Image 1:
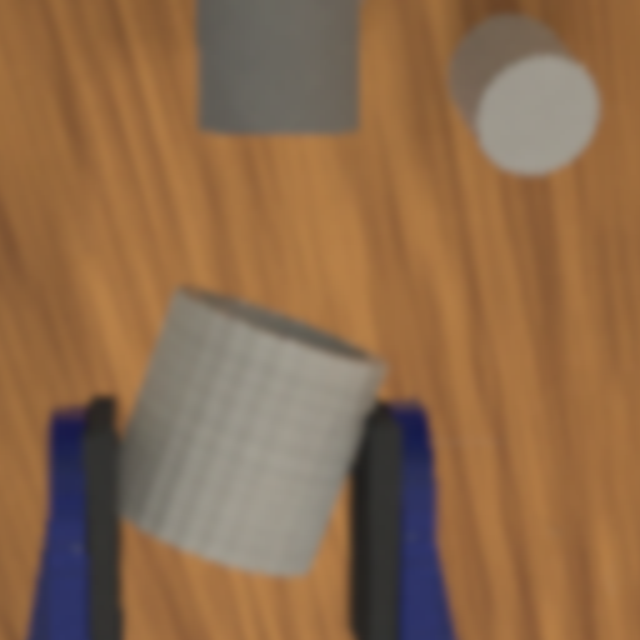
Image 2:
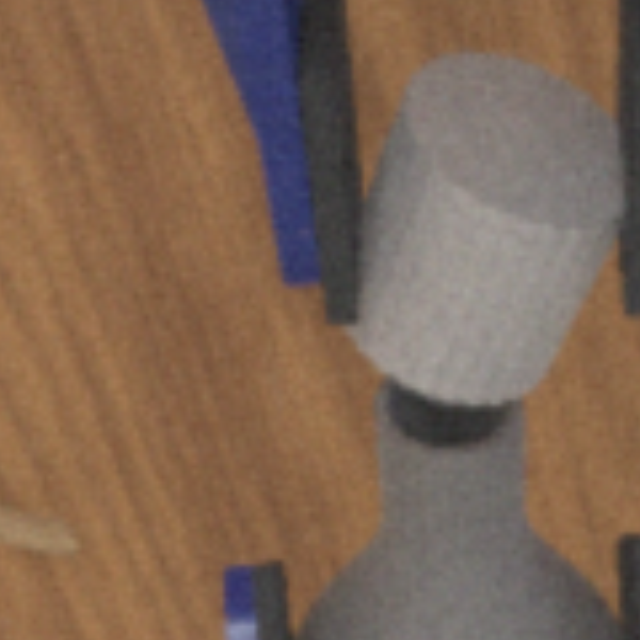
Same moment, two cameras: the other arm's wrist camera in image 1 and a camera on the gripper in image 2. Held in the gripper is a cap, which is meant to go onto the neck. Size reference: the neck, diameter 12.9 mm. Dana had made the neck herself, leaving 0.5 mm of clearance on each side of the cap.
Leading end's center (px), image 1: (282,325)
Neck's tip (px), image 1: (278,132)
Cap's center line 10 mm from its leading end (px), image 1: (238,444)
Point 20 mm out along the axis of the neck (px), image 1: (278,382)
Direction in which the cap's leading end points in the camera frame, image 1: [0.35, -0.92, -0.18]
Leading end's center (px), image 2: (444,319)
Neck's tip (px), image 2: (448,401)
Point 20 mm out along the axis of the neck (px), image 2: (441,211)
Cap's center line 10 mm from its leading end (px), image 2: (488,219)
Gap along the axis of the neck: 14.6 mm
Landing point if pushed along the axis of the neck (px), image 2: (450,451)
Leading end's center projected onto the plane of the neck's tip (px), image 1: (283,134)
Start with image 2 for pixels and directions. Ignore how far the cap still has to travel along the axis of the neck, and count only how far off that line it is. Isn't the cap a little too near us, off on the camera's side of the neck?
Yes
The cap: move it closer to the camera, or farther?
Farther
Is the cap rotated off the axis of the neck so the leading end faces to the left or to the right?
Left
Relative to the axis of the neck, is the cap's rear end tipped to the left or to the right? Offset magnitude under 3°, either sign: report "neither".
Right
